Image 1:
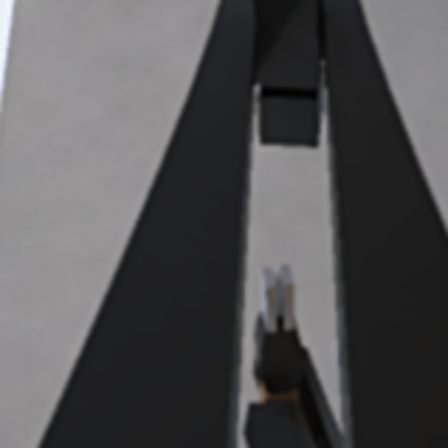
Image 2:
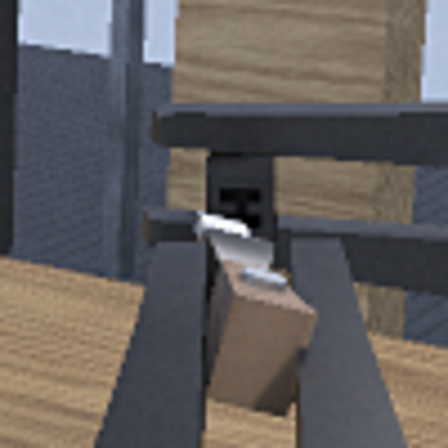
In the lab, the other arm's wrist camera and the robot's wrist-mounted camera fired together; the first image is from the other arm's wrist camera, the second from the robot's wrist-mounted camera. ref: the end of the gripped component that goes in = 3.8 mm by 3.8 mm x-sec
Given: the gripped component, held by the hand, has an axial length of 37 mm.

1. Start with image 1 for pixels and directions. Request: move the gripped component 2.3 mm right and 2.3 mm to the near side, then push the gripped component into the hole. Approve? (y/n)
No. Tilt the gripped component's back end 5.3° to the far side, pivoting on its tip. Twist it 16.0° counterclockwise, as seen from its back end. Then make that move, and guide it straight in.
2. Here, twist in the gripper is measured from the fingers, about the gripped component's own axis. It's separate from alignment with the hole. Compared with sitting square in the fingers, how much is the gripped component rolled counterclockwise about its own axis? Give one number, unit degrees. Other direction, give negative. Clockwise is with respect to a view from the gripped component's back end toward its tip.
-16.0
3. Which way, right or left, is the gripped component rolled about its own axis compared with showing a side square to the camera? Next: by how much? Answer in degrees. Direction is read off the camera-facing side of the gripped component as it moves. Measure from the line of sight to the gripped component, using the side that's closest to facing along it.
Can't tell exactly from this view: somewhere between 0.0° and 31.0° right. A closer look or another angle would help.
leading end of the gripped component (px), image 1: (277, 275)
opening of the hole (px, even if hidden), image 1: (291, 129)
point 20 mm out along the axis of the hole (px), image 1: (294, 250)
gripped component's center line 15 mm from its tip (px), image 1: (278, 360)
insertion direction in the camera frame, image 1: [-0.02, -0.85, -0.52]
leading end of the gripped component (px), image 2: (215, 240)
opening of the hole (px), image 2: (241, 208)
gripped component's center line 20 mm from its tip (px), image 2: (237, 295)
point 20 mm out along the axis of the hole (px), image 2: (240, 252)
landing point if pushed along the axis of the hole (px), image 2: (220, 182)
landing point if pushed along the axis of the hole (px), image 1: (272, 116)
